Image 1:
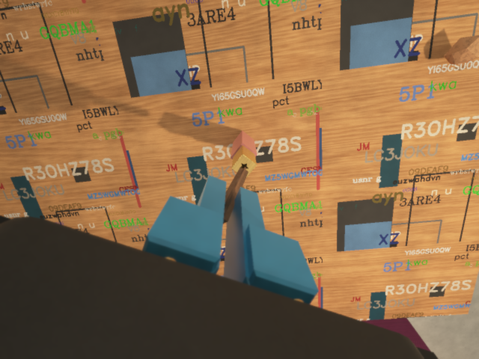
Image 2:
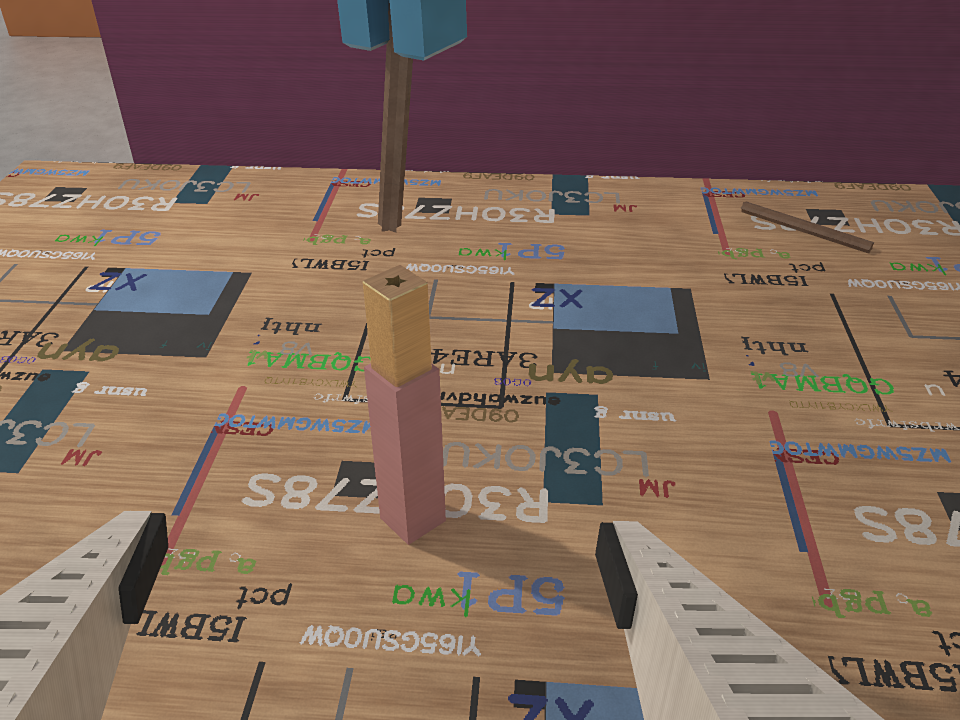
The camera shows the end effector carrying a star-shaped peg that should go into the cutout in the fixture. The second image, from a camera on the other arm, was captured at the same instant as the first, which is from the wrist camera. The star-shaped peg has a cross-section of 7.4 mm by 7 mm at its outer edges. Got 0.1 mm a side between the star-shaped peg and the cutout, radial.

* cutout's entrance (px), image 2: [395, 281]
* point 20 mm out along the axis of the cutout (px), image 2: [390, 228]
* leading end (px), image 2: [389, 226]
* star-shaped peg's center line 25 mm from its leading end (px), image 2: [393, 155]
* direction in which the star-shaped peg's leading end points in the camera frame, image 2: [-0.11, 0.75, 0.65]
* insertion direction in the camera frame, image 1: [0.03, -0.33, 0.94]
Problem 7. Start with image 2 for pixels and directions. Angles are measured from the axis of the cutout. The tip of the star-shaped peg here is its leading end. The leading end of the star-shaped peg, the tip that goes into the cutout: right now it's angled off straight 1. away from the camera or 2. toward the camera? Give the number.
1
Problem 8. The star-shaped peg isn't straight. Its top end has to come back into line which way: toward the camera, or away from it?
away
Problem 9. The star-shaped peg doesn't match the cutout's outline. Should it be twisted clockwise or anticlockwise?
clockwise
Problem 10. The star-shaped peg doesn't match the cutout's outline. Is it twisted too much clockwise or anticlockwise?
anticlockwise
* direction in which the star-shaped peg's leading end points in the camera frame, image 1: [0.16, -0.28, 0.95]
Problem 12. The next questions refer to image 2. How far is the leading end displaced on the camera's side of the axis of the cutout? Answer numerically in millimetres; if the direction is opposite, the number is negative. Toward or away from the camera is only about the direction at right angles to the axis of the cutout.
3.5
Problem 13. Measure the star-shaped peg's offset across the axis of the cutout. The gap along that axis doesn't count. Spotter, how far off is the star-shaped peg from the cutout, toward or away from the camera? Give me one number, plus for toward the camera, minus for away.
+3.5 mm
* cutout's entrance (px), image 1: [244, 166]
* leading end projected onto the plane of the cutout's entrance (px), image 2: [394, 287]
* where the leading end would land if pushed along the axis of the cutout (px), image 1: [243, 162]
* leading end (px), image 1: [243, 171]
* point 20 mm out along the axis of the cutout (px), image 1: [244, 174]
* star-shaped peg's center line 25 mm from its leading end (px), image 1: [238, 180]
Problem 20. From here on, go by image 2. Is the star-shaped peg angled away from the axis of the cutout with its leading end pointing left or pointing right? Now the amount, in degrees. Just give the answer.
7° left
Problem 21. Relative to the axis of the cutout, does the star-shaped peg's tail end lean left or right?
right
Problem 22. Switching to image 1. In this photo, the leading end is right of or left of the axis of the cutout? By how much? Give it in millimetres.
0.5 mm left
